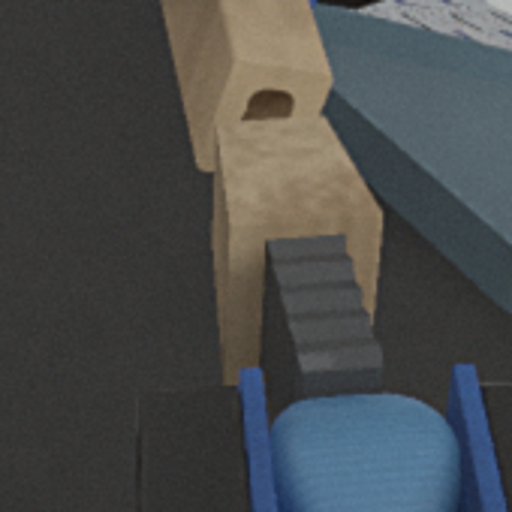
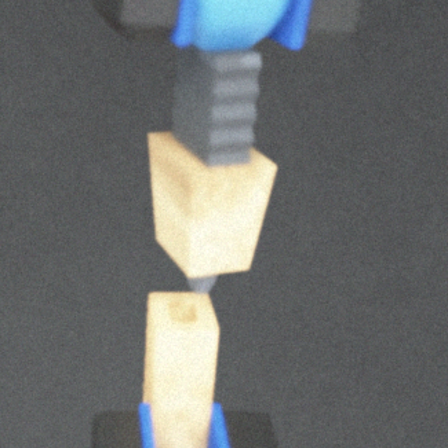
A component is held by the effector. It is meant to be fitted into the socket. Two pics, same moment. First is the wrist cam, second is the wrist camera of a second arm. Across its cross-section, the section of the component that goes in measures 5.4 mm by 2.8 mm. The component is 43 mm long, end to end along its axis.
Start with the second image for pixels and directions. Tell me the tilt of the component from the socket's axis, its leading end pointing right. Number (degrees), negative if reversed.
0
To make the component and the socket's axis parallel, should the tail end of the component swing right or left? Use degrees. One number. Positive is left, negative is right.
0
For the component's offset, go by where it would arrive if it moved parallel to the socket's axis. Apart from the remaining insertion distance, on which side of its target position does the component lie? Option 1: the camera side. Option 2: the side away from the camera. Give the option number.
1
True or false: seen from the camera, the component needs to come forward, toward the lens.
False
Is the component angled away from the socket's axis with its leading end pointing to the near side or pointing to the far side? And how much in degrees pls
1° to the far side
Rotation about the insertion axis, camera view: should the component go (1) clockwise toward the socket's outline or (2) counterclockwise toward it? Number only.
1
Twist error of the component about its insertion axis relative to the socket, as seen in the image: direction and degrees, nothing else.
counterclockwise 15°
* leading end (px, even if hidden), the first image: (255,139)
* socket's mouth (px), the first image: (264,123)
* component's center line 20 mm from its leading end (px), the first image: (306,322)
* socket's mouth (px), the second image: (182,311)
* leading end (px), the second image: (198,288)
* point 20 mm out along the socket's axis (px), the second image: (193,159)
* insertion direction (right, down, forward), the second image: [0.00, 0.89, 0.46]
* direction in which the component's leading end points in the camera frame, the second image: [0.00, 0.87, 0.49]
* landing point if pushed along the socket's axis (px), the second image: (196,315)
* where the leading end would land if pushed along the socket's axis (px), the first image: (247,109)
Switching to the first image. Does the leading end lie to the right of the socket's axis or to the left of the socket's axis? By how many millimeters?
0.9 mm left
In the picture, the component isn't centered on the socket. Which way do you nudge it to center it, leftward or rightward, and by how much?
Rightward, 0.9 mm
